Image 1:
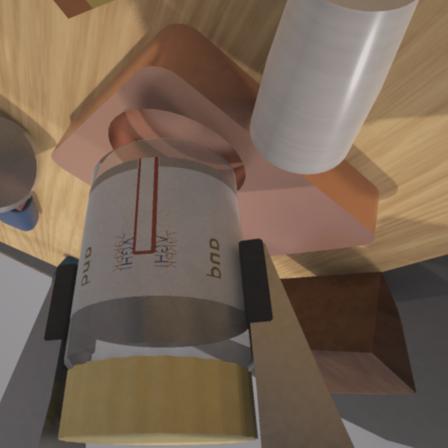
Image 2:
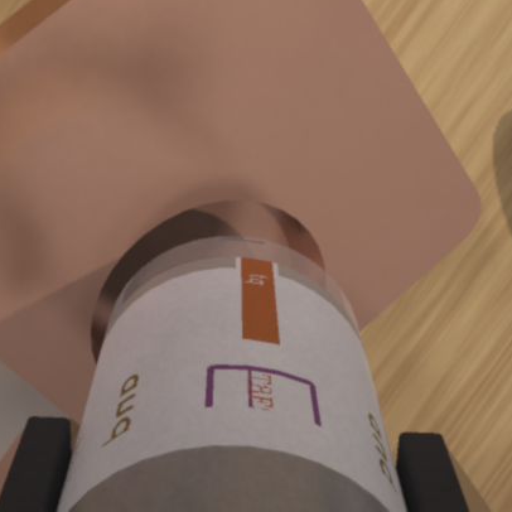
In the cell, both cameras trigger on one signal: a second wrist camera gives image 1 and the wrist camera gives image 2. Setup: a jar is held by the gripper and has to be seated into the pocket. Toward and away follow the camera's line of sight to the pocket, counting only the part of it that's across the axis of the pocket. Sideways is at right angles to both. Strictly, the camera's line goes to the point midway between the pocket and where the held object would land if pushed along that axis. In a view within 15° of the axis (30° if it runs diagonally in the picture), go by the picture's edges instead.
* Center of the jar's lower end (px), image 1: (164, 179)
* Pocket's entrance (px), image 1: (174, 159)
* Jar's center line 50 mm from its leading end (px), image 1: (160, 358)
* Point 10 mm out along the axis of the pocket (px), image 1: (163, 185)
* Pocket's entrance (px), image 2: (215, 312)
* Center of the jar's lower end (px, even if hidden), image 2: (232, 340)
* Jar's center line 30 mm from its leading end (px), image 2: (231, 497)
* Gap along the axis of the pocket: 7.9 mm
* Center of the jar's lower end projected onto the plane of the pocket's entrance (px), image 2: (217, 312)
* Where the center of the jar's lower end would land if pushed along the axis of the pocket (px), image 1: (173, 159)

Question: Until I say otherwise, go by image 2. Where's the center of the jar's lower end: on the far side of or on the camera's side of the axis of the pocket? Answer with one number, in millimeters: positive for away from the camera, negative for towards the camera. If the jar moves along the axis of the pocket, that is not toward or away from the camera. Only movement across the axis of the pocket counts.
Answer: 0.2

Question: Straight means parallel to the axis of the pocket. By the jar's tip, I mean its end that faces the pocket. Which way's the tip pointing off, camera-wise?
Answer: Away from the camera.

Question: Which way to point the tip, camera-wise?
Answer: Toward the camera.

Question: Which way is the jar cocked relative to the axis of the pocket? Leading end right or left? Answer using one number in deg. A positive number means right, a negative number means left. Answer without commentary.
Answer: 18

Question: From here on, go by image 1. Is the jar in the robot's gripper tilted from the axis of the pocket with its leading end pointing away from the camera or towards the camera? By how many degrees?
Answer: Away, 10°

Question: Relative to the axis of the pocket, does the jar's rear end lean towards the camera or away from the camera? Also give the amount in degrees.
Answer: Towards, 10°
